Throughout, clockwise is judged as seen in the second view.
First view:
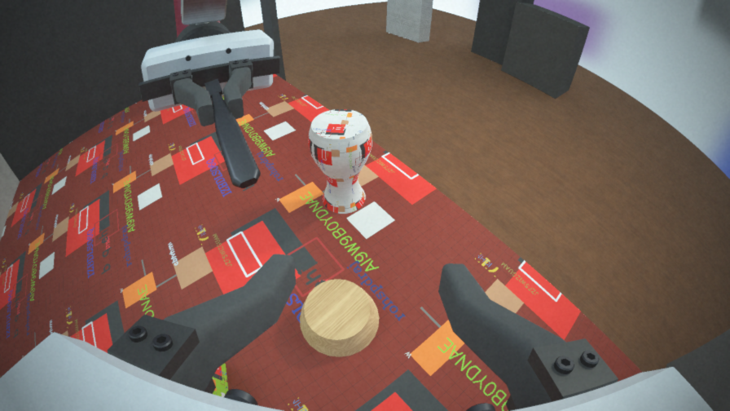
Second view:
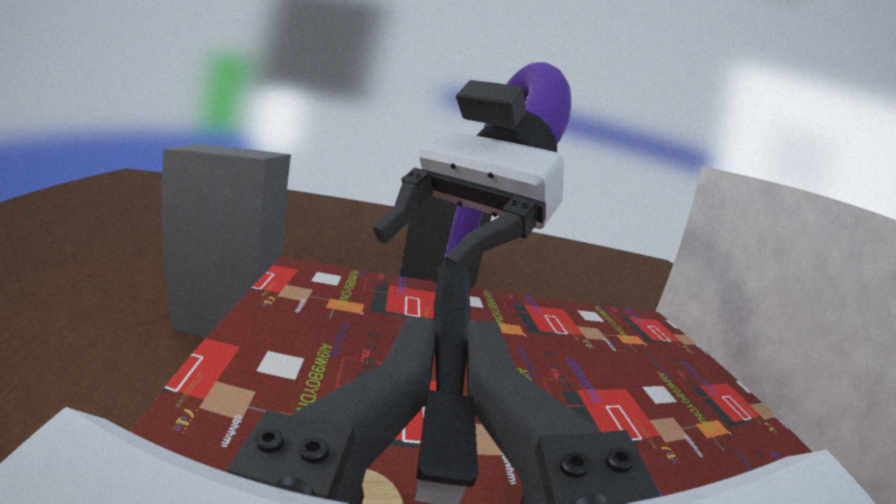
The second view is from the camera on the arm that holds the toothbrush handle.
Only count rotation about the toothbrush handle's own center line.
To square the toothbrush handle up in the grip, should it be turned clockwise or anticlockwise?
anticlockwise
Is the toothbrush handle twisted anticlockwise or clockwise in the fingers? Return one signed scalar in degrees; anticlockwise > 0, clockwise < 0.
-9.0
